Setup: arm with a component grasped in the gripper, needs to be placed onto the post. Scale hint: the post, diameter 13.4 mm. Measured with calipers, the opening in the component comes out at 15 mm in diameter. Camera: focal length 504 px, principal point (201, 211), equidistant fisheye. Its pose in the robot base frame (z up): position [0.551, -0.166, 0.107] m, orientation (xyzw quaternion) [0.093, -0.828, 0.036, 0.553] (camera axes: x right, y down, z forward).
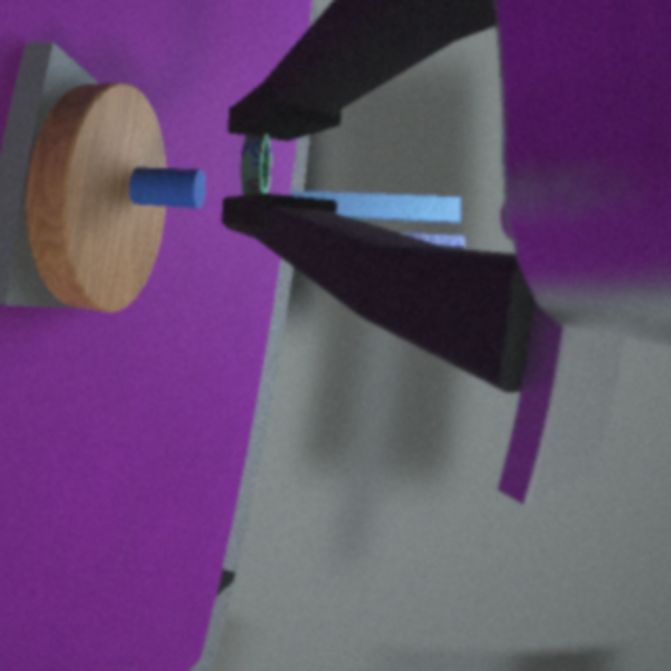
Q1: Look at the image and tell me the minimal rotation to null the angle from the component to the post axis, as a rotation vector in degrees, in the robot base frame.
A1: [0, 0, 0]
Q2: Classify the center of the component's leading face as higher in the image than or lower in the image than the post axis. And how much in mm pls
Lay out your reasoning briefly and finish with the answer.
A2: Leading end at (247, 165), post at (200, 189)
Gap along the axis ≈ 15.4 mm
Pushed straight on, it lands at (202, 163)
Its miss has a component of 25.4 px up in the image
Scale that way ≈ 2.95 px/mm
Offset = 25.4 / 2.95 = 8.6 mm
Final answer: higher, 8.6 mm
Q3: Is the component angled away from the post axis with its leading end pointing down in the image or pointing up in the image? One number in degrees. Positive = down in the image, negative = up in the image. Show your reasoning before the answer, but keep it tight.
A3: Leading end at (247, 165)
10 mm back along its center line: (276, 166)
If it were straight, that would be at (276, 166)
The difference has a component of 0.1 px up in the image
At about 3.04 px/mm, that's 0.1 / 3.04 = 0.0 mm
Its back end leans asin(0.0 / 10) = 0° that way
Final answer: 0
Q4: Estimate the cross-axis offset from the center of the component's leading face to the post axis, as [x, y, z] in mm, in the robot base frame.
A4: [-0.4, 8.8, 0.0]
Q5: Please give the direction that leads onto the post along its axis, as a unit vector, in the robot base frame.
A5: [0.11, 0.00, -0.99]
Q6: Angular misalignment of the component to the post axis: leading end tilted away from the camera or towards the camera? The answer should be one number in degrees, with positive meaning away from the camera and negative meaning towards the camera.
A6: -1
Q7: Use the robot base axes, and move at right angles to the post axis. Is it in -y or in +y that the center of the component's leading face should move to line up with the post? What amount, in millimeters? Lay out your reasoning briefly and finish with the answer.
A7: Move down in the image ≈ 8.6 mm, along [-0.24, 0.97, -0.03]
Move away from the camera ≈ -1.7 mm, along [-0.97, -0.24, -0.10]
y: 8.6 × 0.97 + -1.7 × -0.24 = 8.7 mm
Final answer: +y, 8.7 mm
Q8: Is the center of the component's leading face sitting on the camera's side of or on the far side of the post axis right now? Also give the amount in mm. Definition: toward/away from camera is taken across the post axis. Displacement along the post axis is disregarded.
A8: Unclear from this view: somewhere between 4.0 mm to the camera's side and 6.0 mm to the far side. A closer look or another angle would help.
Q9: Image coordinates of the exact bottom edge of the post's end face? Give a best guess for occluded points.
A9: (199, 208)
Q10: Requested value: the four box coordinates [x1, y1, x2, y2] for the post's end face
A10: [193, 169, 205, 208]
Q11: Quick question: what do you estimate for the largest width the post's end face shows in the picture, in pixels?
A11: 40 px
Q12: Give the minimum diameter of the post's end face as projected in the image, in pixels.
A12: 12 px
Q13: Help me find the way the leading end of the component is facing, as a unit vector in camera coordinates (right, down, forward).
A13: [-0.96, -0.06, 0.28]
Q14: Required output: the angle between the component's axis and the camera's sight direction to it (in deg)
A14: 79°
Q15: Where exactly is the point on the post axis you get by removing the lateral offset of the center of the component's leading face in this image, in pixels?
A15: (244, 191)
